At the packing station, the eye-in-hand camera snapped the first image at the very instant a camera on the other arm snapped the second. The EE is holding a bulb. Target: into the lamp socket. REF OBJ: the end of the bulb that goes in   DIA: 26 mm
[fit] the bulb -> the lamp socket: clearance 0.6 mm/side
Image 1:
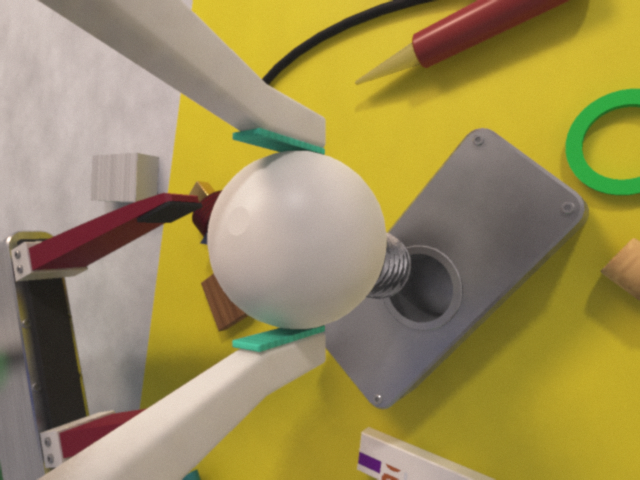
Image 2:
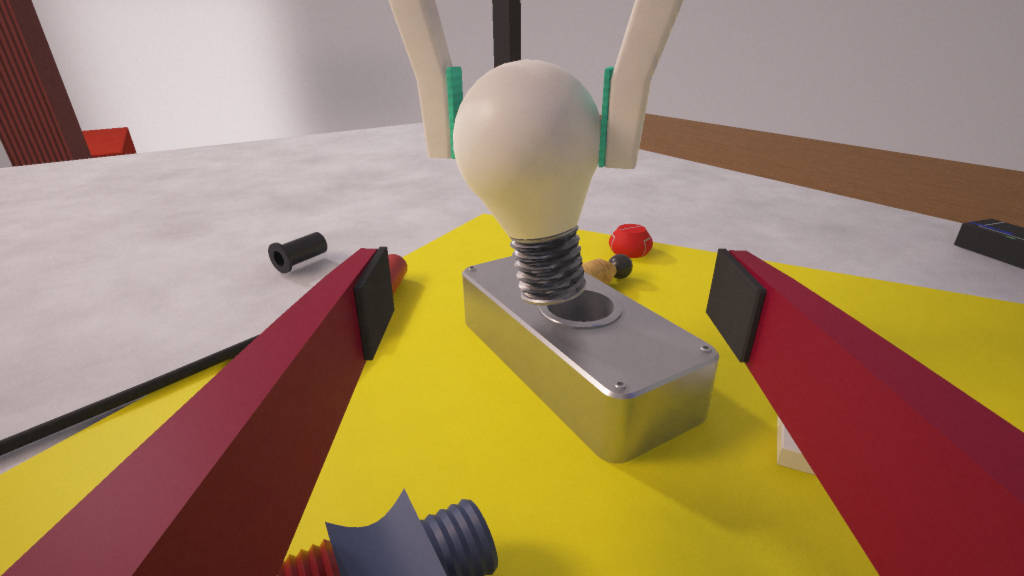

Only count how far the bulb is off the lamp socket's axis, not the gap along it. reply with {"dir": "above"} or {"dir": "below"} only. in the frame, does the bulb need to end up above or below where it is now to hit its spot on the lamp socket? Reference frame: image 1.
{"dir": "below"}
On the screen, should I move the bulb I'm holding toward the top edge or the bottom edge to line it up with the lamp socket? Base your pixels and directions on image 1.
bottom
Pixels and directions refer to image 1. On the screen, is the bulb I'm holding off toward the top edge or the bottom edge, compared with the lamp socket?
top
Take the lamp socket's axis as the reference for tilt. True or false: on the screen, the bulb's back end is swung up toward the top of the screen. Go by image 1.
True
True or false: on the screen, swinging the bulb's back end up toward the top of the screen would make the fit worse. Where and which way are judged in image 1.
True
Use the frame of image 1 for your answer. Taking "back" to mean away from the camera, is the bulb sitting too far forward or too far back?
too far back
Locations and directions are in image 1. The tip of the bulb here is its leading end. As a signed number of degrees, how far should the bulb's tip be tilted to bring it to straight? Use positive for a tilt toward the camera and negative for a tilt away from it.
+3°
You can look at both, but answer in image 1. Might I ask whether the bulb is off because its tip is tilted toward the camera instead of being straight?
No
